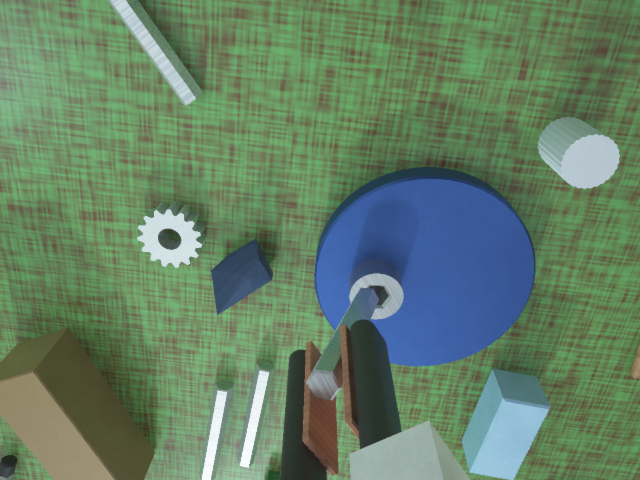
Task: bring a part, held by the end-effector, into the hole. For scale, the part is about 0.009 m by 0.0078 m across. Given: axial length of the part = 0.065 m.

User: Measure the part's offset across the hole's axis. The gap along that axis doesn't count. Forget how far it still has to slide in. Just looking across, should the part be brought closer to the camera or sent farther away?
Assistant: farther away

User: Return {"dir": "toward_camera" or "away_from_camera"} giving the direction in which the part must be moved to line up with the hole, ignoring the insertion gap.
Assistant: {"dir": "away_from_camera"}

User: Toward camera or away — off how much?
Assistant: 9.5 mm toward the camera.

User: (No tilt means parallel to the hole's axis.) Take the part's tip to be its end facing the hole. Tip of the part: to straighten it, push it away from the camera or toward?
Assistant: Toward

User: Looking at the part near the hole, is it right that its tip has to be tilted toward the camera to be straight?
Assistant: Yes

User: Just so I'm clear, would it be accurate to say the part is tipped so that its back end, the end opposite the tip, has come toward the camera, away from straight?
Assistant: Yes

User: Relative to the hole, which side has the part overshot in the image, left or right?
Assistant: Left

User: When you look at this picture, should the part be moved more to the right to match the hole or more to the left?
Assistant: right

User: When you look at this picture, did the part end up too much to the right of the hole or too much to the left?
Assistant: left

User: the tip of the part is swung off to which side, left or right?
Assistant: right

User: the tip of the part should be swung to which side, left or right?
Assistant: left

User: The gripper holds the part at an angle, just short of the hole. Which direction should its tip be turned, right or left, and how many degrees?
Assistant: Left, 10 degrees
